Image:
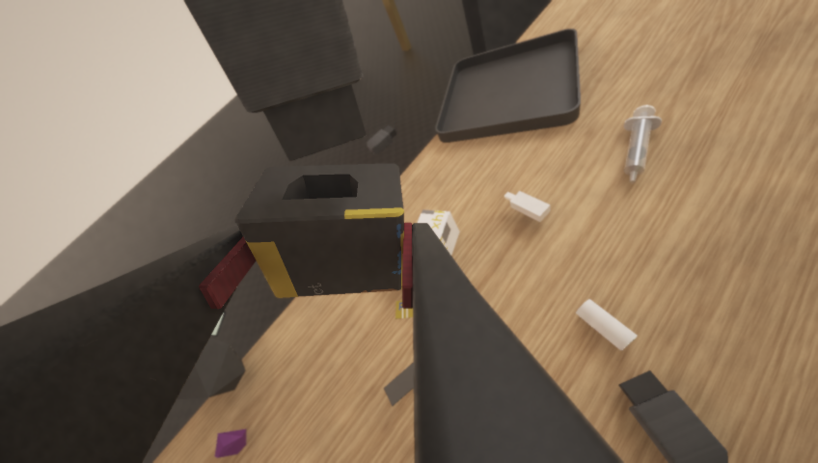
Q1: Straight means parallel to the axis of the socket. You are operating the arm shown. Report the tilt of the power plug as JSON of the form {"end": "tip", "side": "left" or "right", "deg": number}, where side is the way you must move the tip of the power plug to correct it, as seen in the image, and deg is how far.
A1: {"end": "tip", "side": "left", "deg": 11}

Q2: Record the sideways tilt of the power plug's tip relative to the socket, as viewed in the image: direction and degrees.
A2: Right, 11°

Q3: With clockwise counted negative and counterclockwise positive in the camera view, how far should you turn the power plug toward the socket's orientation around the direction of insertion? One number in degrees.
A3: -16°

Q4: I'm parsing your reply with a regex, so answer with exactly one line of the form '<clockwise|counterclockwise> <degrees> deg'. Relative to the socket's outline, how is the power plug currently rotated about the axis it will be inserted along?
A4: counterclockwise 16 deg

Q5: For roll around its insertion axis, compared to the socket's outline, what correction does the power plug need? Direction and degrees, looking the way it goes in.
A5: Clockwise 16°

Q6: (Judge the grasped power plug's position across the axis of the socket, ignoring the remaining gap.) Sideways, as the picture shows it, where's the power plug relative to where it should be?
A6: Too far right

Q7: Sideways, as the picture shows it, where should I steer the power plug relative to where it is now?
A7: Further left

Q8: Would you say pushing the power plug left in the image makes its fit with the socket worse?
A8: No
